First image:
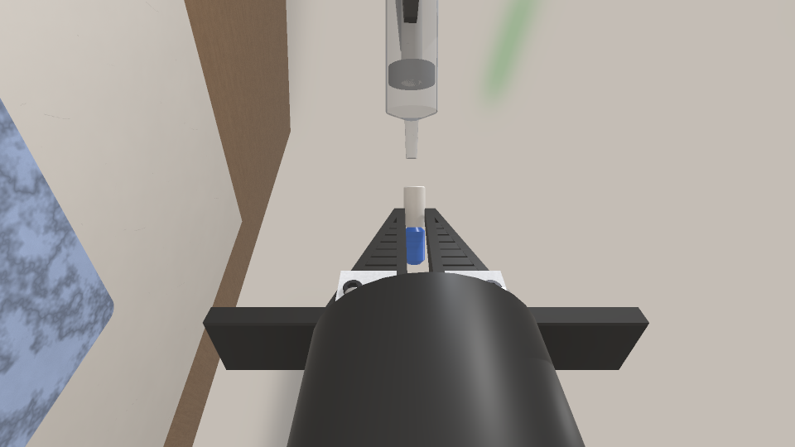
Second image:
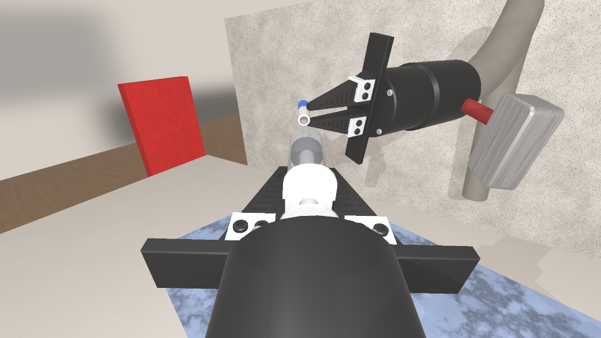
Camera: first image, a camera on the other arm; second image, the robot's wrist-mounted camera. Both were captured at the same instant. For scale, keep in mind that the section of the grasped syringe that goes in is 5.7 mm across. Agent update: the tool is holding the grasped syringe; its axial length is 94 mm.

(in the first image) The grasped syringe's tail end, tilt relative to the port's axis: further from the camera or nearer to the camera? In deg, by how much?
0.0 deg
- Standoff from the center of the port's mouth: 11.6 mm
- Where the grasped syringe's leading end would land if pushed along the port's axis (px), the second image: (305, 122)
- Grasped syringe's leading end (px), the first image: (411, 158)
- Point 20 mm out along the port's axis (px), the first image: (414, 138)
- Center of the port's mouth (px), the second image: (303, 120)
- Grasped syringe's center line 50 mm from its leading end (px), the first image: (411, 33)
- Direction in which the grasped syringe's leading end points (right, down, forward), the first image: [0.00, 1.00, 0.07]
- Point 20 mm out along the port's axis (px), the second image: (304, 132)
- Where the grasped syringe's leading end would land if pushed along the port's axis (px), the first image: (411, 186)
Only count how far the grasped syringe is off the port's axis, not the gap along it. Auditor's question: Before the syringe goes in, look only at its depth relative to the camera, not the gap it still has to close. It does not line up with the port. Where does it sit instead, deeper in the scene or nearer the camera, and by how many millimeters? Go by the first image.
Nearer the camera, 1.1 mm
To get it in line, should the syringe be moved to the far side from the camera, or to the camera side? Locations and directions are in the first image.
To the far side from the camera, 1.1 mm.
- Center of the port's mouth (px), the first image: (414, 186)
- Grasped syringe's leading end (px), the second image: (305, 129)
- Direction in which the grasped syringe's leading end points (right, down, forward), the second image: [0.00, -0.56, 0.83]
